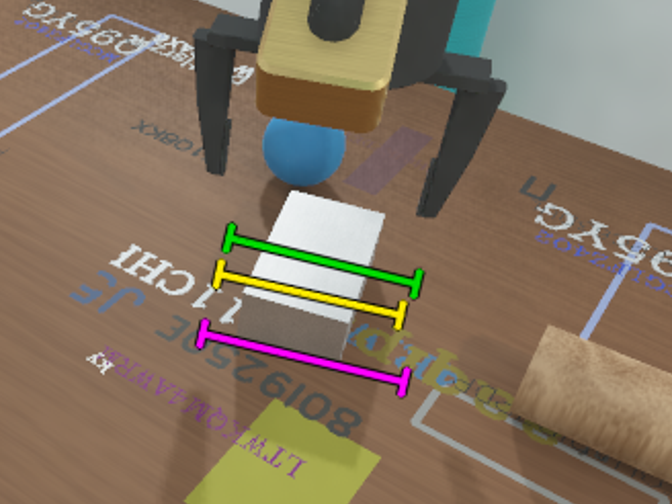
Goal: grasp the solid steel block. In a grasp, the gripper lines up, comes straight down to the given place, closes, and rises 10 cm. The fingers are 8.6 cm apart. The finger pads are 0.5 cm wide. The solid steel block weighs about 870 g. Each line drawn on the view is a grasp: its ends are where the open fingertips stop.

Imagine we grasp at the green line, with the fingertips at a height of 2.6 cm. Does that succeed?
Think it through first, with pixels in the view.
Open fingertips: [229, 237] and [416, 283]
Way in: clear.
The fingers overlap it by 0.4 cm from their tips.
Width at the pads: 4.6 cm
Once gripped, the pads press on it head-on.
Weight: about 870 g
Center of mass: [312, 276], 0.1 cm horizontally from the middle of where it's gripped
The pads can hold that.
Answer: Yes
